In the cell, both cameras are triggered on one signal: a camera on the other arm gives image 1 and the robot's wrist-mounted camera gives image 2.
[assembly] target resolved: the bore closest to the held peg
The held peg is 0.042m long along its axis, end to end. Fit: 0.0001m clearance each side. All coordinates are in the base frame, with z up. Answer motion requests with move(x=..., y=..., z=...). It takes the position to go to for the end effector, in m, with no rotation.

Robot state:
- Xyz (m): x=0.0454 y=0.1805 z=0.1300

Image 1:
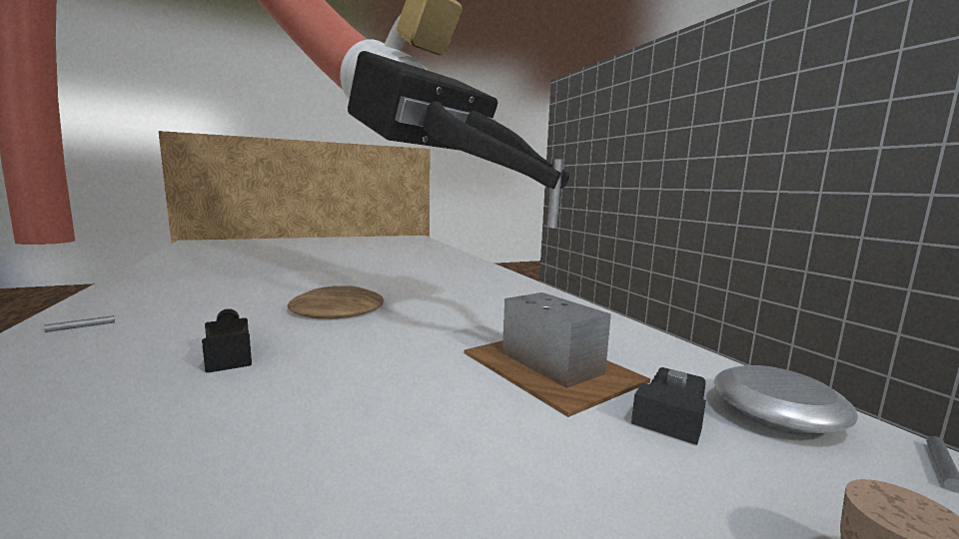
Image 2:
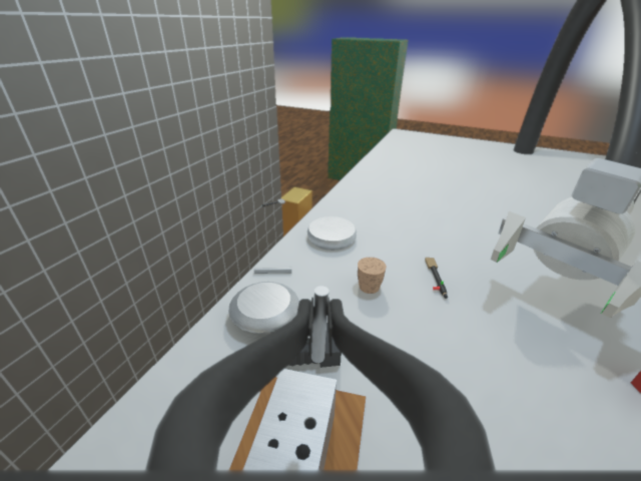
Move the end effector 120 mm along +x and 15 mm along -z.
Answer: move(x=0.1654, y=0.1805, z=0.1150)
